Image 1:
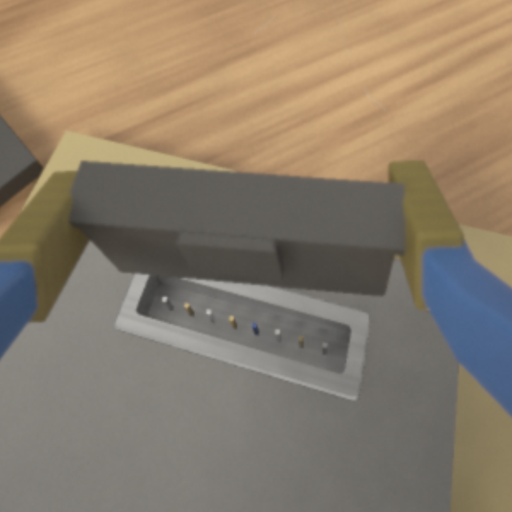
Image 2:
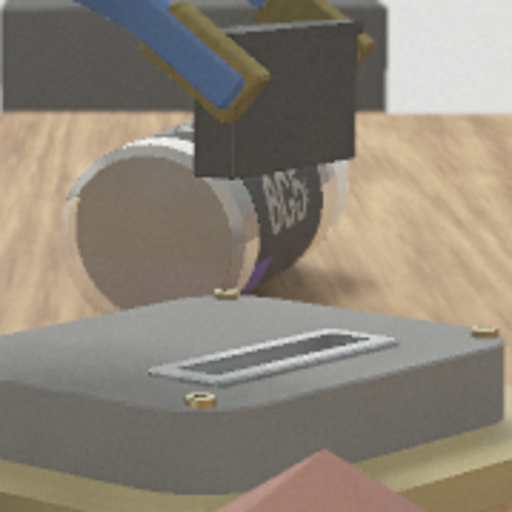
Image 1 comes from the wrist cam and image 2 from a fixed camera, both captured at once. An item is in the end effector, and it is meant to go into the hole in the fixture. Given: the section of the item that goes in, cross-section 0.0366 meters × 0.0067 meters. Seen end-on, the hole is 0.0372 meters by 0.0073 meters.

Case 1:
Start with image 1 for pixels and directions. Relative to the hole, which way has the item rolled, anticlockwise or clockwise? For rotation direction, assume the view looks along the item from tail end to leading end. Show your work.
Across its leading end, its midline runs from (124,247) to (385,270)
Matched to the hole, that would run from (131,227) to (384,292)
So it's rolled about 9° anticlockwise
So: anticlockwise

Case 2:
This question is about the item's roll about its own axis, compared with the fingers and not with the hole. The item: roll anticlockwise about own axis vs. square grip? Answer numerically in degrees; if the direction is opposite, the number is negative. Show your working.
Across its leading end, its midline runs from (124,247) to (385,270)
Square in the fingers, that would run from (120,265) to (384,252)
So it's rolled about 7° clockwise
So: -7

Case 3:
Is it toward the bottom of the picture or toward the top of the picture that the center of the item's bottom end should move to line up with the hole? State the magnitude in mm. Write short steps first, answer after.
Leading end at (252,258), hole at (242,319)
Gap along the axis ≈ 27.8 mm
Pushed straight in, it lands at (264,308)
Its miss has a component of 10.6 px toward the top of the picture
Scale that way ≈ 6.43 px/mm
Offset = 10.6 / 6.43 = 1.6 mm
So: down, 1.6 mm

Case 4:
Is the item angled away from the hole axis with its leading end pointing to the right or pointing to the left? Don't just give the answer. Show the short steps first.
Leading end at (252,258)
20 mm back along its center line: (232,203)
If it were straight, that would be at (237,202)
The difference has a component of 5.1 px to the left
At about 8.88 px/mm, that's 5.1 / 8.88 = 0.6 mm
Its tail end leans asin(0.6 / 20) = 2° that way, so its leading end points to the right
So: right
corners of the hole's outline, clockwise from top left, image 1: (151,270), (352,326), (344,375), (134,313)
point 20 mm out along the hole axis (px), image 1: (229,287)
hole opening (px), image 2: (276,353)
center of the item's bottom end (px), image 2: (276,167)
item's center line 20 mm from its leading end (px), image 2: (278,28)
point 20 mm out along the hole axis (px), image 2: (276,217)
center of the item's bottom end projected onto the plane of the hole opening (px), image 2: (276,358)
